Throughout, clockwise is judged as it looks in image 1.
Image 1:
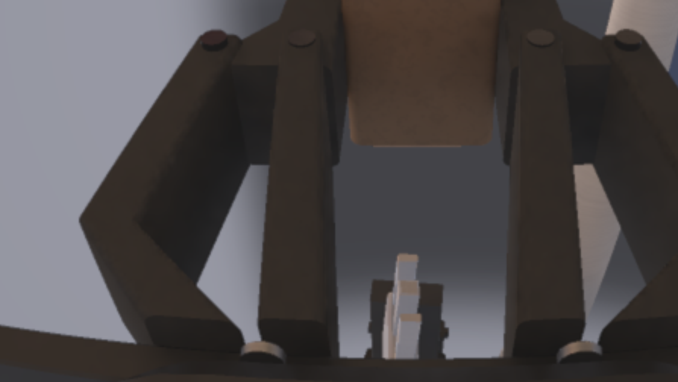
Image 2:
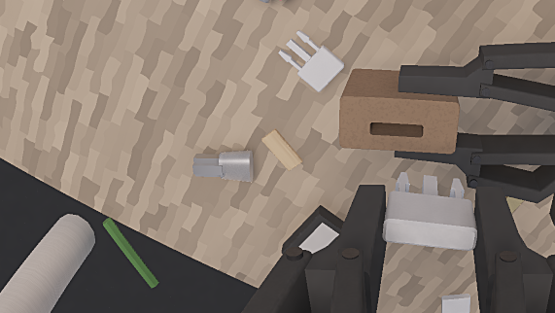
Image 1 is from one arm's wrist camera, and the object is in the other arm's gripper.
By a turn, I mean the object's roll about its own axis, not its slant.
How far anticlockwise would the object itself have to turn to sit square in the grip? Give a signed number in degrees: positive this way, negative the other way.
-6.4
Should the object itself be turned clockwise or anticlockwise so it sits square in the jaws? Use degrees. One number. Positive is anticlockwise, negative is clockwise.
-6.4
